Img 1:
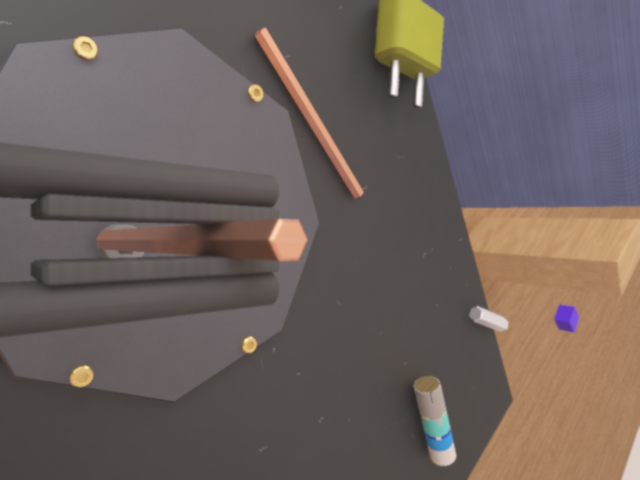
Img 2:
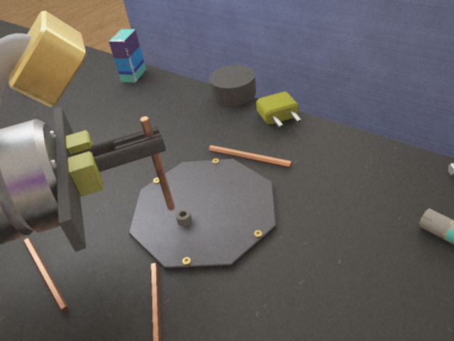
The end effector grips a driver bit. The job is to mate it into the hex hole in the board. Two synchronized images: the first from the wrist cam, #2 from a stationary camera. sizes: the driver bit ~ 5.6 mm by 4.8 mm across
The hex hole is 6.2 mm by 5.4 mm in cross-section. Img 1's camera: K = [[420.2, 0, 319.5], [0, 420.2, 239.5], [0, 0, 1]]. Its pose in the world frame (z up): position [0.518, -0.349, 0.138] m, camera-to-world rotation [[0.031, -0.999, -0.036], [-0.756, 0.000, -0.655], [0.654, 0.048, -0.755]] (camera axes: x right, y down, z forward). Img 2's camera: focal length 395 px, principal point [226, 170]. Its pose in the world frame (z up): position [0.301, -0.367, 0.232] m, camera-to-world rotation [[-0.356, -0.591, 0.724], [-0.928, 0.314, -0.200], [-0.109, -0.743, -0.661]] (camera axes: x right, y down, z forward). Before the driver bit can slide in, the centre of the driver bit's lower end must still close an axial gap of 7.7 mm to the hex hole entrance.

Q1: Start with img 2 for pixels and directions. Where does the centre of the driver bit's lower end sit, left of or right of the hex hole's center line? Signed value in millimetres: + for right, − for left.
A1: -7.0
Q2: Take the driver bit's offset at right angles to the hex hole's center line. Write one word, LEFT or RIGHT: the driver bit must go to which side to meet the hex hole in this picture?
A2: RIGHT
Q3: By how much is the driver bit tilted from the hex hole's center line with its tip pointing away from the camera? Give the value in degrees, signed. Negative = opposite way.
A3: -3
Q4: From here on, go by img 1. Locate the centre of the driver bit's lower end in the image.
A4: [107, 239]
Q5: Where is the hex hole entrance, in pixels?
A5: [126, 245]
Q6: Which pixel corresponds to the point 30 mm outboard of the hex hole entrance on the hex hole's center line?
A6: [166, 252]
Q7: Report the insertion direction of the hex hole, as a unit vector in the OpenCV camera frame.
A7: [-0.65, -0.05, 0.76]
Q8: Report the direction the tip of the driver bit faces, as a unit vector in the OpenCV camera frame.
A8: [-0.65, 0.00, 0.76]
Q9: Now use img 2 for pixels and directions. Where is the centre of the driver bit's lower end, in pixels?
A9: [171, 208]
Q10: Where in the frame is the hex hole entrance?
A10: [182, 213]
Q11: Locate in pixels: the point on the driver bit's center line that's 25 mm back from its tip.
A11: [163, 183]
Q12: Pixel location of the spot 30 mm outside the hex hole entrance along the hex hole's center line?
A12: [175, 185]
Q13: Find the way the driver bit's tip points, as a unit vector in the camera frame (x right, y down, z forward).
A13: [0.13, 0.77, 0.63]
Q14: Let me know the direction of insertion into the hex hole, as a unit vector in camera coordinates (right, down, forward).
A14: [0.11, 0.74, 0.66]
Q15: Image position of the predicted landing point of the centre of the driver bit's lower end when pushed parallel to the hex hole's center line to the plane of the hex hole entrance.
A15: [173, 215]
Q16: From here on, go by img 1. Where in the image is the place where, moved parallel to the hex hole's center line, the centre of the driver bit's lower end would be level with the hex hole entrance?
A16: [99, 238]
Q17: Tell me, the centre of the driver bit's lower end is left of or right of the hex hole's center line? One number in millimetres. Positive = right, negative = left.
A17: -6.8
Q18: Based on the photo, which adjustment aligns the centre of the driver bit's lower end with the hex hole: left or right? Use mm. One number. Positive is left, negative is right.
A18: -6.8
